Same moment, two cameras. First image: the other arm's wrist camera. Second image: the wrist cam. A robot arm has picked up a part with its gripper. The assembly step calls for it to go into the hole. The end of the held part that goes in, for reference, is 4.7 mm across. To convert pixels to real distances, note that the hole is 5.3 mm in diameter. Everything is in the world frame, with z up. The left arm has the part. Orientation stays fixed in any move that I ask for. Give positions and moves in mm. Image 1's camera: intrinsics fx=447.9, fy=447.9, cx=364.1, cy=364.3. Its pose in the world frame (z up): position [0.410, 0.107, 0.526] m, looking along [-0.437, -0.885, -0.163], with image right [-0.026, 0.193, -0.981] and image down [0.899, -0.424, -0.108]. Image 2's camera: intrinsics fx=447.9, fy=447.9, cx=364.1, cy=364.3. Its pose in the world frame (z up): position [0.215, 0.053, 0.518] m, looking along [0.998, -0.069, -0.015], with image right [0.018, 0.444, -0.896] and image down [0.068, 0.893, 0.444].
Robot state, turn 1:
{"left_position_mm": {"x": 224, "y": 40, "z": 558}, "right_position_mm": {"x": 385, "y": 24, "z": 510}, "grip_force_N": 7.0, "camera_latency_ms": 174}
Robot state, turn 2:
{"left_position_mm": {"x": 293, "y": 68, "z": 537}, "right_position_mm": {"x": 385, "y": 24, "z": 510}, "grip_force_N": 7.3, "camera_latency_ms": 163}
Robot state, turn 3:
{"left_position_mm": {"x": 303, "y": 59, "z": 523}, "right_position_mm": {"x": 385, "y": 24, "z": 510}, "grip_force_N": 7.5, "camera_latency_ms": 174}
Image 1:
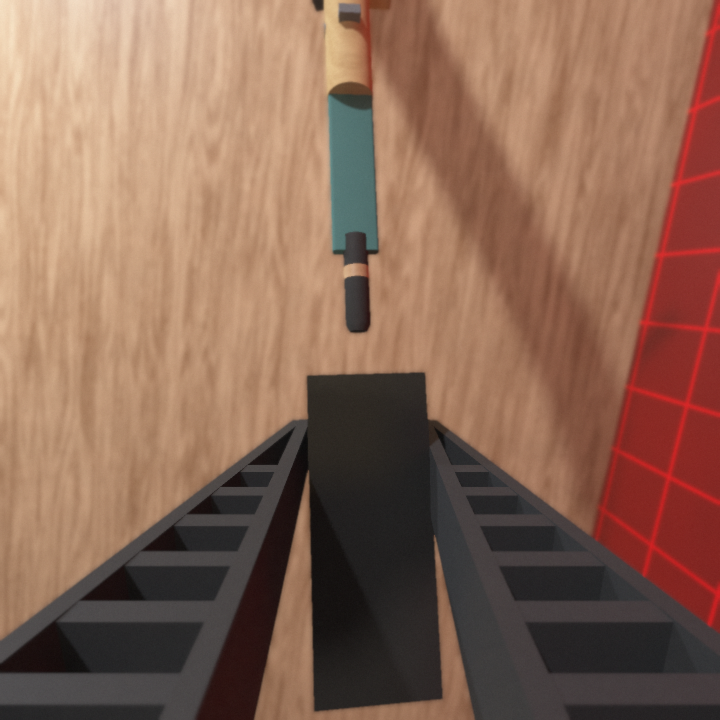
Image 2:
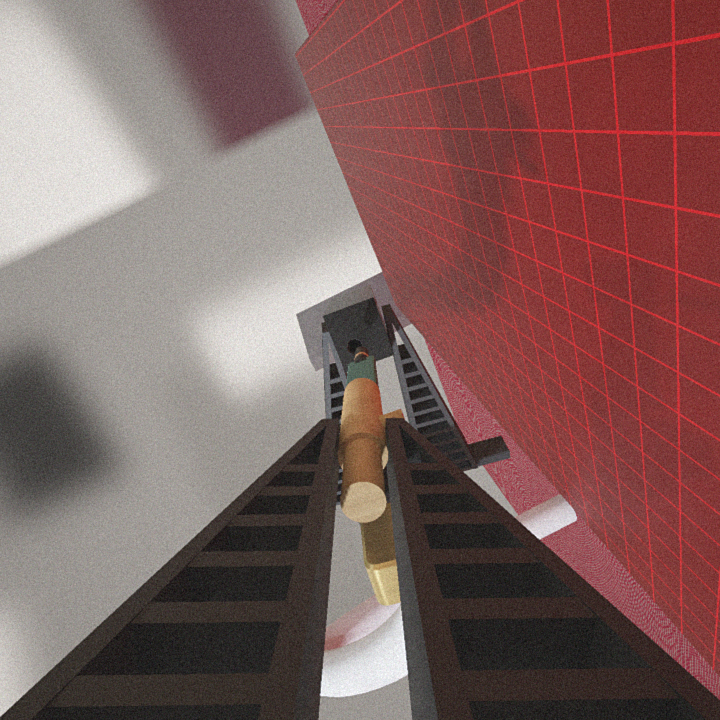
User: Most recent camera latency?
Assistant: 174 ms

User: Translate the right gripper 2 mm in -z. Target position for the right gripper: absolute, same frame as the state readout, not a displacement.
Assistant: {"x": 385, "y": 24, "z": 508}
